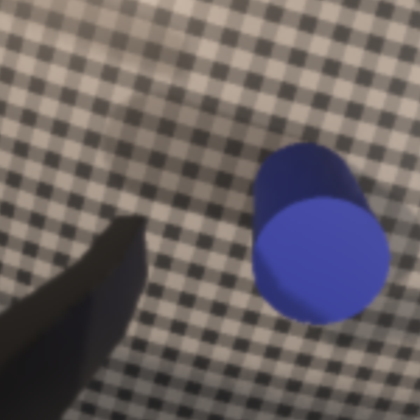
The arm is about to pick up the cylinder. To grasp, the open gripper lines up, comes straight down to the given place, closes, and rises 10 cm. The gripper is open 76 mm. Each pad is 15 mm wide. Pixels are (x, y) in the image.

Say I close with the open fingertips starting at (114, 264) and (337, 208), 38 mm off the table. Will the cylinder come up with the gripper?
No.
